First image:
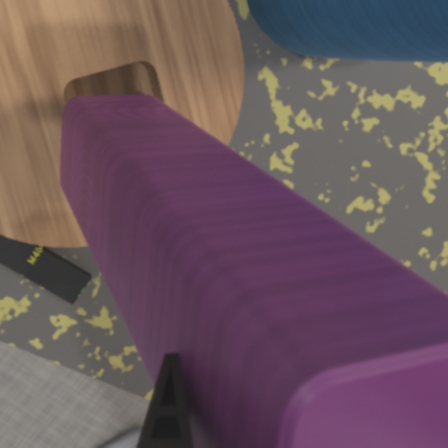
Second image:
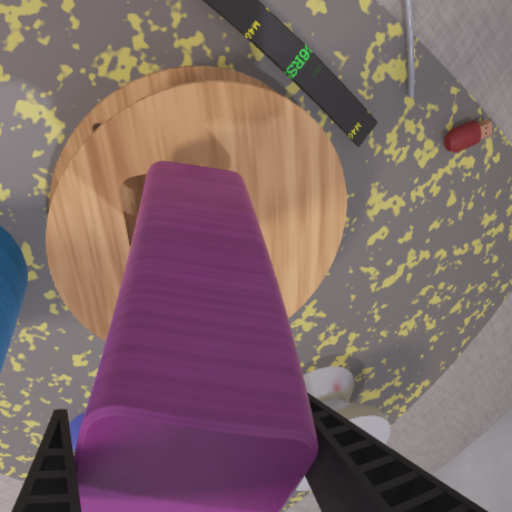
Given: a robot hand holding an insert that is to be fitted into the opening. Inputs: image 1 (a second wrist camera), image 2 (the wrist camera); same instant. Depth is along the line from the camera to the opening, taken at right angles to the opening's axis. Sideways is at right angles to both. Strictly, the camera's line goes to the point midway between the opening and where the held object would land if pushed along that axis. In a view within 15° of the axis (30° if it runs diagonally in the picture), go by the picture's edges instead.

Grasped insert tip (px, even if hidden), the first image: (110, 143)
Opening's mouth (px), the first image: (118, 115)
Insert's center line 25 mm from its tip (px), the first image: (130, 167)
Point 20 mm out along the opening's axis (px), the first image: (123, 126)
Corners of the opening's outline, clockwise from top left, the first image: (59, 82), (152, 57), (175, 146), (85, 172)
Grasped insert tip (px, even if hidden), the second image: (190, 212)
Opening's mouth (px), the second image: (169, 211)
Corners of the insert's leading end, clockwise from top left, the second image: (151, 160), (243, 174), (224, 259), (138, 246)
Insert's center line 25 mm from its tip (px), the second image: (190, 237)
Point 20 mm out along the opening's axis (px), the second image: (178, 234)
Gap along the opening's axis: 15.4 mm
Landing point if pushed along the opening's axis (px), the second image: (182, 195)
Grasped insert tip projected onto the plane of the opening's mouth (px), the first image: (107, 133)

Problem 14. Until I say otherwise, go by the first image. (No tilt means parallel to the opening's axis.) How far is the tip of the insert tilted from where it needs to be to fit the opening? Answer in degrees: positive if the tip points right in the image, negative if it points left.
-12°

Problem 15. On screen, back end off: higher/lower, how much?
Lower, 4°

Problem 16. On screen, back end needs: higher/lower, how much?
Higher, 4°

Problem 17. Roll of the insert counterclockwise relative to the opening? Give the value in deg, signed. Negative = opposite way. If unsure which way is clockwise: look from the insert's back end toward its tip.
-17

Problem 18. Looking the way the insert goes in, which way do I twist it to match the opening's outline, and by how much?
Counterclockwise, 17°

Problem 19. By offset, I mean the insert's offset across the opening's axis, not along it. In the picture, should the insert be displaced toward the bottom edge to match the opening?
No

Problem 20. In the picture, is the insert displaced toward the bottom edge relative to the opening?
Yes

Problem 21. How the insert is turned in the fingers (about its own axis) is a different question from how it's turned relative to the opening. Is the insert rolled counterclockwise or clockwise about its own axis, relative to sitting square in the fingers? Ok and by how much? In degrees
Clockwise, 5 degrees
